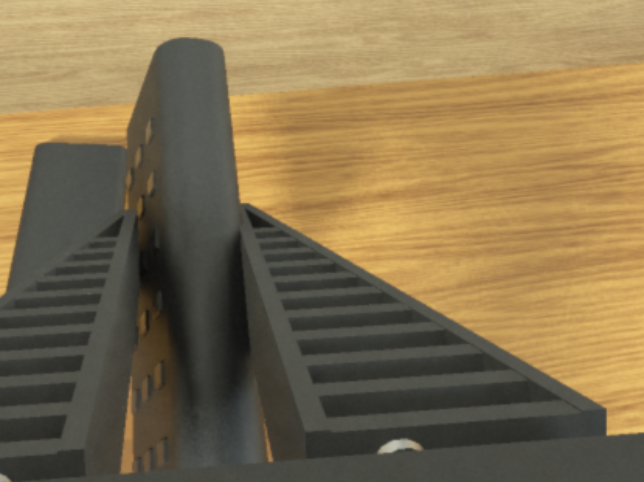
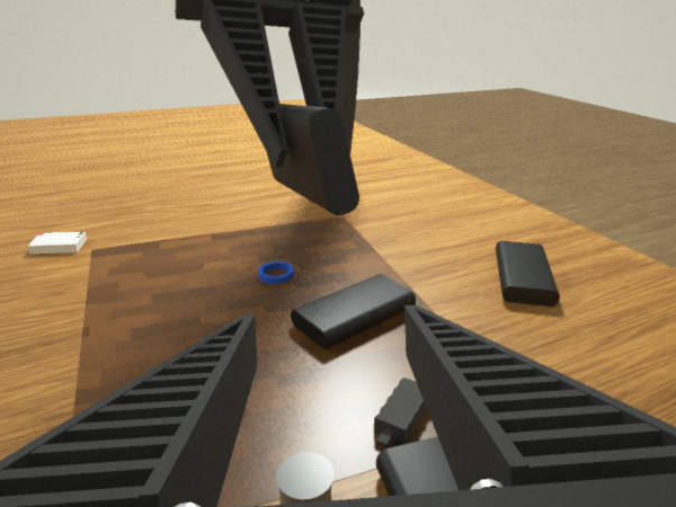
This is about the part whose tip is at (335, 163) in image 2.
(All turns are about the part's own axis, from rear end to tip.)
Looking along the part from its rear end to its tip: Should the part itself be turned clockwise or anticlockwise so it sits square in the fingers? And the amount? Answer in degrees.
15° anticlockwise

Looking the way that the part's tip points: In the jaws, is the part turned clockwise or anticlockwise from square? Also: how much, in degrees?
15° clockwise
